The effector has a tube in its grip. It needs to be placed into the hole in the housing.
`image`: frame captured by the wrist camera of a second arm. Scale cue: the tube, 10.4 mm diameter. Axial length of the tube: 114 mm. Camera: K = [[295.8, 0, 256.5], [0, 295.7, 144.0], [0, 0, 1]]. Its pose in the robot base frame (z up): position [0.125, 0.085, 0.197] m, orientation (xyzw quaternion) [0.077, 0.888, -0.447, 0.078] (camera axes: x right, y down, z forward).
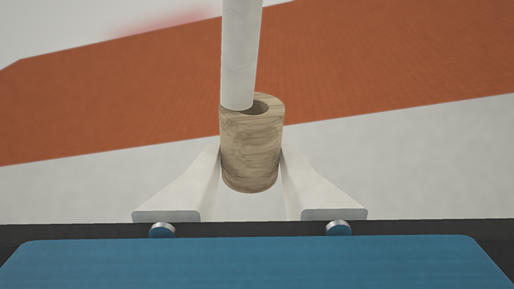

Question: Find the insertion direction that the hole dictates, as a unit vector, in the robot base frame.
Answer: [0.24, 0.00, -0.97]
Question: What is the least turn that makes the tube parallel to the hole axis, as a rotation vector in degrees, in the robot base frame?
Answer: [2, 3, 0]
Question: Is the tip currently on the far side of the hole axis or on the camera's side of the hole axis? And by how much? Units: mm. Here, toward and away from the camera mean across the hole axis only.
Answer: 0.3 mm to the camera's side
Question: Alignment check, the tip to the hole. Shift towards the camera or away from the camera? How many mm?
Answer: 0.3 mm away
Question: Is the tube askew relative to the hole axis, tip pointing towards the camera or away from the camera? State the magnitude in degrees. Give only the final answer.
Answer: 1.6° away
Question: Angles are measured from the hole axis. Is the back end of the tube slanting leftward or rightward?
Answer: It slants rightward.
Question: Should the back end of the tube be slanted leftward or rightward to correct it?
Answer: It should be slanted leftward.
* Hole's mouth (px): x=251, y=106
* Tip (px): x=236, y=102
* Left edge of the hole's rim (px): x=235, y=106
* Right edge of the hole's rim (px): x=268, y=106
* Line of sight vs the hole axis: 61.4°
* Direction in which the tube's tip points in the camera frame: [-0.10, 0.79, 0.61]
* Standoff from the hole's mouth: 1.6 mm
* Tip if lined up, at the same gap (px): x=252, y=102
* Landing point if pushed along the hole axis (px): x=236, y=106
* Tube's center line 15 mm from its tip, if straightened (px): x=236, y=55
